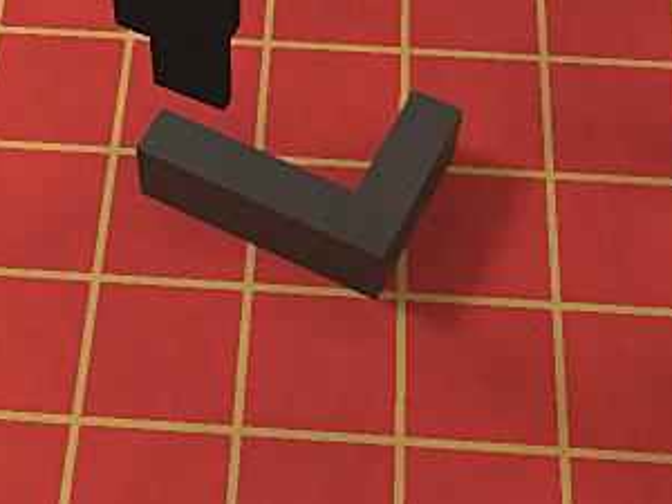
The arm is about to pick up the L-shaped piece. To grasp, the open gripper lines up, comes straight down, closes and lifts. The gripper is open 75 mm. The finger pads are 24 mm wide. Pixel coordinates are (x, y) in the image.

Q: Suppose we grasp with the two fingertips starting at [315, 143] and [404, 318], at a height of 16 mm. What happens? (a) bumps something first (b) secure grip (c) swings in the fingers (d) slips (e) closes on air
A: b
